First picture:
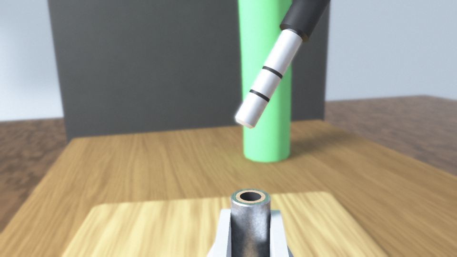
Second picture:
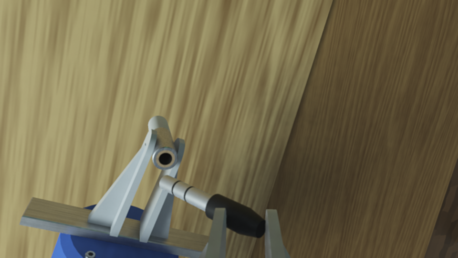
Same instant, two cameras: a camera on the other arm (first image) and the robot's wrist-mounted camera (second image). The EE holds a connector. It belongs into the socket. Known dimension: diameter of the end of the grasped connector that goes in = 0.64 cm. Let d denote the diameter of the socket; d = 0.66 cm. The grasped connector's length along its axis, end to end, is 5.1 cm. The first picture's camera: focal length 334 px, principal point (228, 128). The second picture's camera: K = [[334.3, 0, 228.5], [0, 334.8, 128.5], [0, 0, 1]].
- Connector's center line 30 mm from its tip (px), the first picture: (294, 33)
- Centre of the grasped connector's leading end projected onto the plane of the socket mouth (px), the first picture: (243, 198)
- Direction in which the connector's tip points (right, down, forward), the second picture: [-0.74, -0.20, 0.65]
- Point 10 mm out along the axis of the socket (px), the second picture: (167, 167)
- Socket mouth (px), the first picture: (250, 196)
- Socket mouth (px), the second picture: (165, 158)
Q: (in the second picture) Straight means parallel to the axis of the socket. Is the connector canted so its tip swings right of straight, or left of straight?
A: Left
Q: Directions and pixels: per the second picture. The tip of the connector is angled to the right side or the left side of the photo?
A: It is angled to the left side.
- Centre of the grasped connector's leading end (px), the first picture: (243, 125)
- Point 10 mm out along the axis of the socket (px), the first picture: (250, 165)
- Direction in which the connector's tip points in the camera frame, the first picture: [-0.48, 0.88, 0.00]
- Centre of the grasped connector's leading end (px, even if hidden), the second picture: (164, 181)
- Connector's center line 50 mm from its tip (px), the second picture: (258, 227)
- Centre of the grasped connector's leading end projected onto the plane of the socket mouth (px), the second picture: (160, 160)
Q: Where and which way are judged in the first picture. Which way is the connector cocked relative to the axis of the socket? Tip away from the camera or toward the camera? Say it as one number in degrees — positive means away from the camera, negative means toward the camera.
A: -15
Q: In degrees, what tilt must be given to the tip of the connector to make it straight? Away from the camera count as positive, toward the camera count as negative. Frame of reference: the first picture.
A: +15°
